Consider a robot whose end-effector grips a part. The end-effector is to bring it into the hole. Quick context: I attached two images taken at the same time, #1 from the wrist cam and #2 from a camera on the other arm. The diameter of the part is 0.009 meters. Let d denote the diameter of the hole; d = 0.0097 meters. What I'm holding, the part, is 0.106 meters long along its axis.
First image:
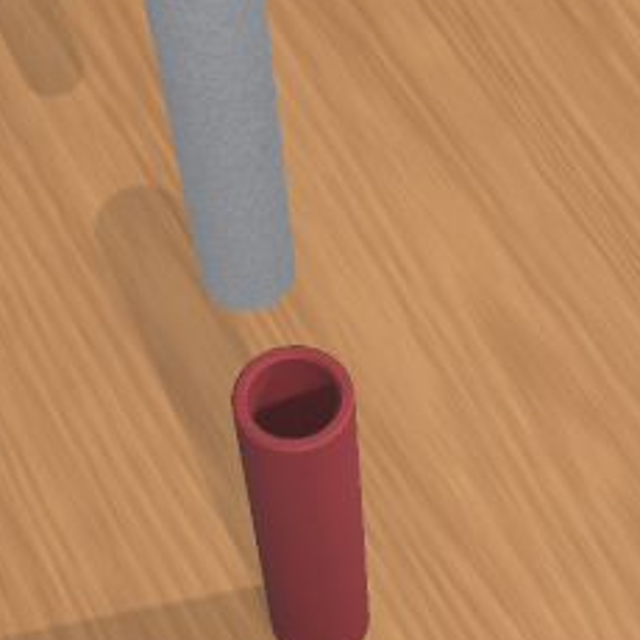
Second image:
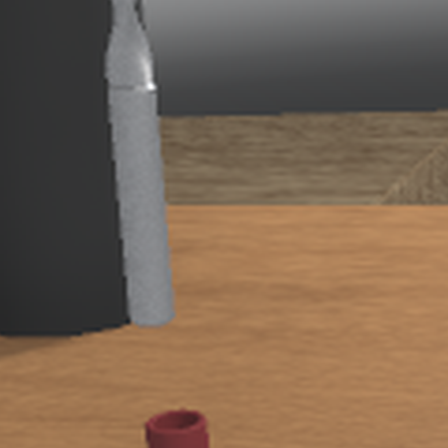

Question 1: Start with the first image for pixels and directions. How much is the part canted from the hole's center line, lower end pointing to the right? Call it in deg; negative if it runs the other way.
0
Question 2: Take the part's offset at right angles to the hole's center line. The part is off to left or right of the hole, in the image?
Left
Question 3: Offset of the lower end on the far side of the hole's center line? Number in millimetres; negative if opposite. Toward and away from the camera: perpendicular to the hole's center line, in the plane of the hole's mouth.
0.5
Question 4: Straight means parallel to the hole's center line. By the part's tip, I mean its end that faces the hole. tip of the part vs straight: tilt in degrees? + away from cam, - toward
+2°
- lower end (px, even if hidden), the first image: (248, 274)
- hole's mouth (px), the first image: (292, 396)
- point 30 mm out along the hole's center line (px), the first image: (271, 227)
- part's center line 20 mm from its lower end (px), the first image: (228, 146)
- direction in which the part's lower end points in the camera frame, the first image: [0.04, 0.43, 0.90]
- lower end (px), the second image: (152, 321)
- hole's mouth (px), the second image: (175, 420)
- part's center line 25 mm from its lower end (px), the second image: (141, 200)
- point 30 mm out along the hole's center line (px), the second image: (159, 281)
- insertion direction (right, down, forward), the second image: [0.11, 0.93, 0.35]
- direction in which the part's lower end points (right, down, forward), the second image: [0.08, 0.92, 0.38]
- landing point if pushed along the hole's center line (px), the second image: (164, 424)
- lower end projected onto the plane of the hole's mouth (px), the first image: (266, 395)
